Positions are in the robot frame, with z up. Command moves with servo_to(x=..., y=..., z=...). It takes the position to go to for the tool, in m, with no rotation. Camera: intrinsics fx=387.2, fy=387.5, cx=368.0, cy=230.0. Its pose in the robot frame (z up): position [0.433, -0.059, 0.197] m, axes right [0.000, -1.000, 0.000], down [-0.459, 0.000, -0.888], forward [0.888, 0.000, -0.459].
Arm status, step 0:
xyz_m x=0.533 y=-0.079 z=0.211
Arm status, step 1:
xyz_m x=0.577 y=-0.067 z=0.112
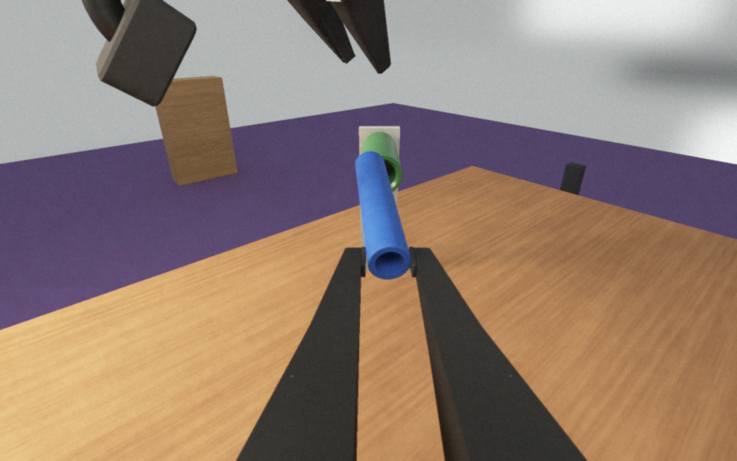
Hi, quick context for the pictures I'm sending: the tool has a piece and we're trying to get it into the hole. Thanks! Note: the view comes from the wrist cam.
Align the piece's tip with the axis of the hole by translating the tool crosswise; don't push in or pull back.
servo_to(x=0.577, y=-0.075, z=0.103)
